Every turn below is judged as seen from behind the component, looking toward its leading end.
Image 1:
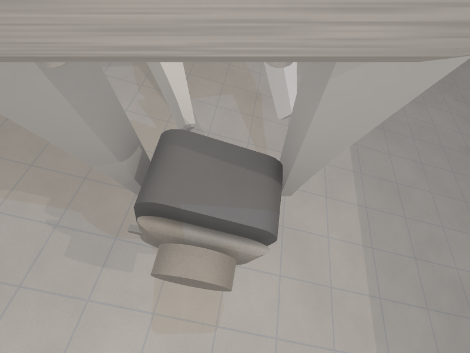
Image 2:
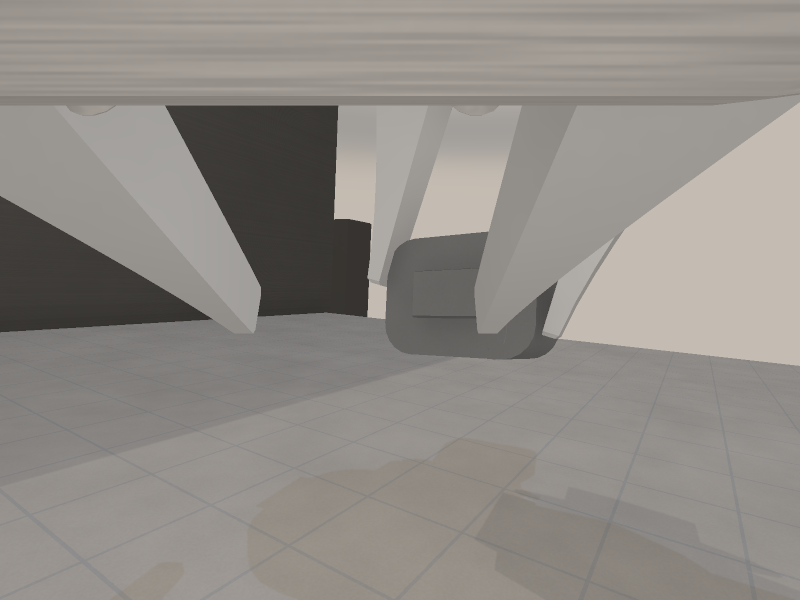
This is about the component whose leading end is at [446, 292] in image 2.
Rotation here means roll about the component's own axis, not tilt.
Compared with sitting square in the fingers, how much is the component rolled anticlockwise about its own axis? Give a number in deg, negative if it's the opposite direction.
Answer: -16

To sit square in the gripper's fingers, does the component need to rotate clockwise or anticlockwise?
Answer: Anticlockwise

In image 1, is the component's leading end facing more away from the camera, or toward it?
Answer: Away
